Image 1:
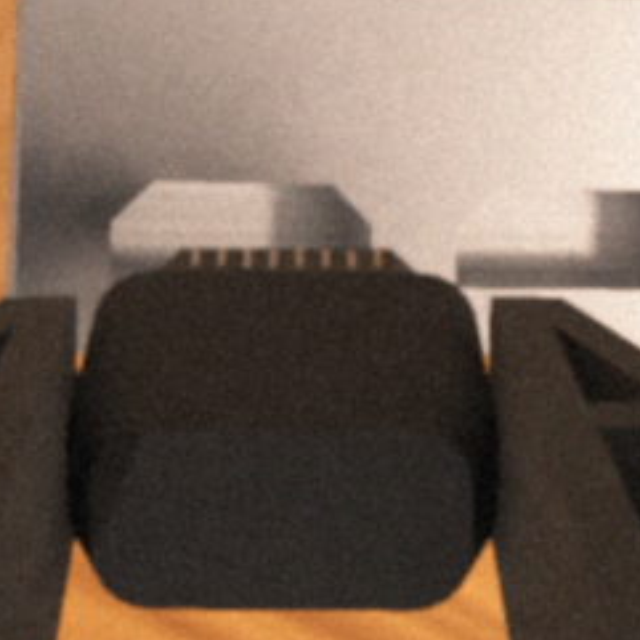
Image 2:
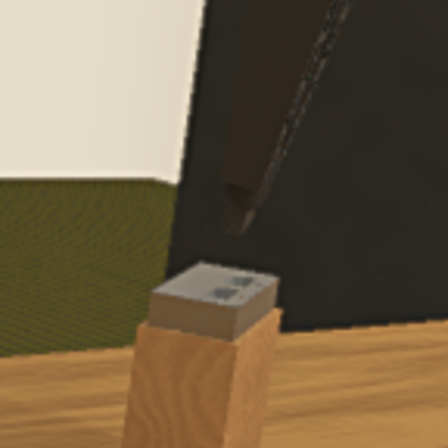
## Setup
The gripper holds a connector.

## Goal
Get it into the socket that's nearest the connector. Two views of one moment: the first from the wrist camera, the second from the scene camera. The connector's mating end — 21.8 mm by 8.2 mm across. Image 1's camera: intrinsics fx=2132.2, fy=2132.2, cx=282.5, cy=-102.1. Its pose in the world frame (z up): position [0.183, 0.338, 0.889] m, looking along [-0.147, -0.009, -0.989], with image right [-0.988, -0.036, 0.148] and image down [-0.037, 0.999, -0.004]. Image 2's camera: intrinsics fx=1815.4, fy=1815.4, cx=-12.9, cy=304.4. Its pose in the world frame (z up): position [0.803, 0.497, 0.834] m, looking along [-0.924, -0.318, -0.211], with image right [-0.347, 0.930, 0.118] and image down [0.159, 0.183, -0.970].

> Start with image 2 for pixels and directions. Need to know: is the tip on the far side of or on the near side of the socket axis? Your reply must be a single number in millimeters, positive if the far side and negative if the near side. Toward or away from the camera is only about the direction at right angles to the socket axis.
-0.2
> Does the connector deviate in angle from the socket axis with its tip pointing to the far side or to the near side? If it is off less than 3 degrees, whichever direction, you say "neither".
far side
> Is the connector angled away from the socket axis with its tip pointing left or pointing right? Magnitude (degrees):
10 degrees left
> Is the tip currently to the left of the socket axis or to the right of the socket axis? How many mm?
0.8 mm right
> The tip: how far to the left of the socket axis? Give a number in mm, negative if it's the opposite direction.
-0.8
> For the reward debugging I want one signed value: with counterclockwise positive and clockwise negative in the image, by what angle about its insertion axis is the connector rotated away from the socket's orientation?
3°
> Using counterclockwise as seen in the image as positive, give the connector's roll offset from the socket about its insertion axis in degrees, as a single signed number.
3
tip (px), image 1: (286, 299)
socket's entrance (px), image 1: (242, 234)
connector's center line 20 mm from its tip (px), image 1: (283, 419)
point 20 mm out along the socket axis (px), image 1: (276, 274)
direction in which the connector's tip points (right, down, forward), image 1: [0.01, -0.20, 0.98]
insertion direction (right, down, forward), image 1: [-0.15, 0.00, 0.99]
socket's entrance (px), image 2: (222, 293)
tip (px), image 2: (235, 224)
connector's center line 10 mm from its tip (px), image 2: (243, 199)
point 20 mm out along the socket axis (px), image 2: (230, 239)
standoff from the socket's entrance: 25.7 mm
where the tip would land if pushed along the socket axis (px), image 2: (224, 293)
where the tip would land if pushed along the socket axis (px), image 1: (241, 244)
